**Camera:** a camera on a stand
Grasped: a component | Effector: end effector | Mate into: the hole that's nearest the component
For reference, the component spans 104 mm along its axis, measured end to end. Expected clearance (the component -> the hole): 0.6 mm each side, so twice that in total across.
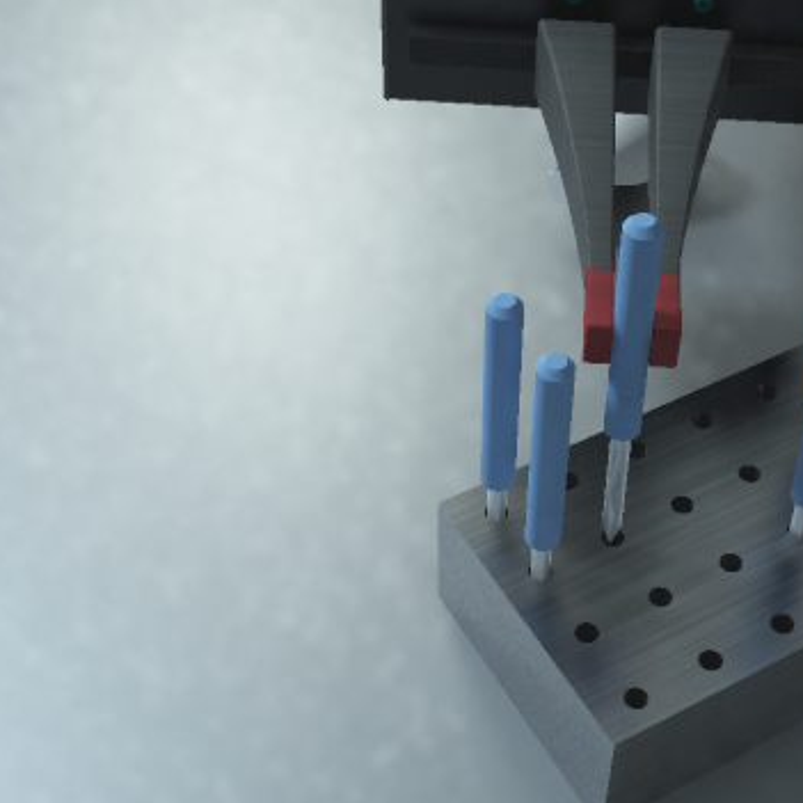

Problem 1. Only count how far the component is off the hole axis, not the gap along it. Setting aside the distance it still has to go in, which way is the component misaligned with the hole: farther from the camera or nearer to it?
Nearer
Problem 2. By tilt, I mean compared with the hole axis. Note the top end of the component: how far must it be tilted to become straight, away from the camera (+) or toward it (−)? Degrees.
-3°
